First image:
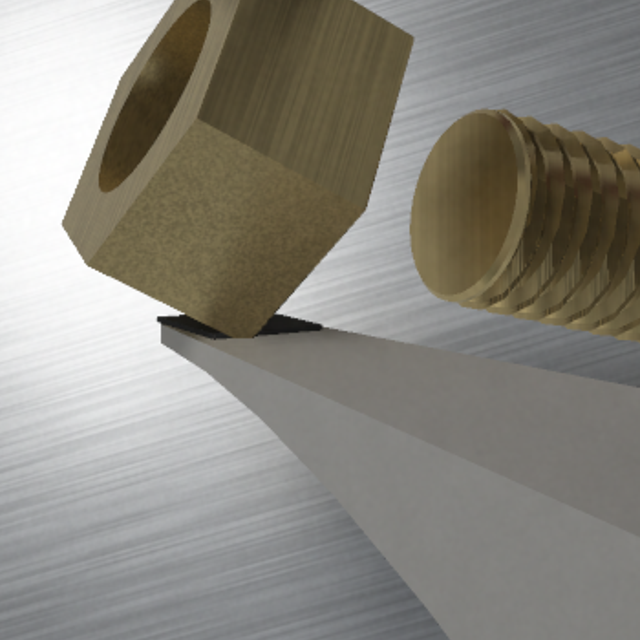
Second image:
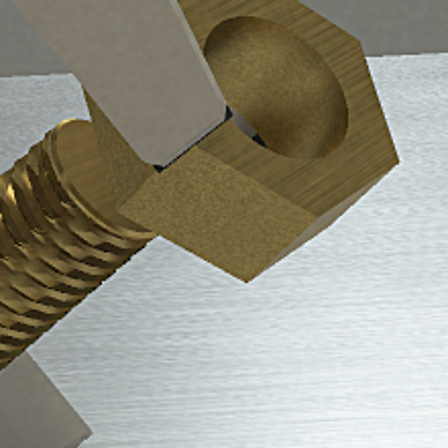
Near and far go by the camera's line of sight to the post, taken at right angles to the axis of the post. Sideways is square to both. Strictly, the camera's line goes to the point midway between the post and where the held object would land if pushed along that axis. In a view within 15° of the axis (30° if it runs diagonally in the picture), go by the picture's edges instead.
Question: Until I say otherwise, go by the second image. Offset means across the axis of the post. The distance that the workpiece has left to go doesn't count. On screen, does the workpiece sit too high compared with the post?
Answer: No
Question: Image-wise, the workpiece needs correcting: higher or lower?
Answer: Higher
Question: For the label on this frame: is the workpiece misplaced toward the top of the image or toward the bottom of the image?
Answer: Bottom
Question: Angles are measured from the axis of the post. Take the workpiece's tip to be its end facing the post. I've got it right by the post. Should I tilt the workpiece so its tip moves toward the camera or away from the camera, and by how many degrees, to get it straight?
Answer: Tip toward the camera, 14.8°
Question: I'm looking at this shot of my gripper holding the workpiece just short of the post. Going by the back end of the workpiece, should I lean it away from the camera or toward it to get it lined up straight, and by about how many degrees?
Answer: Away from the camera, 14.8°
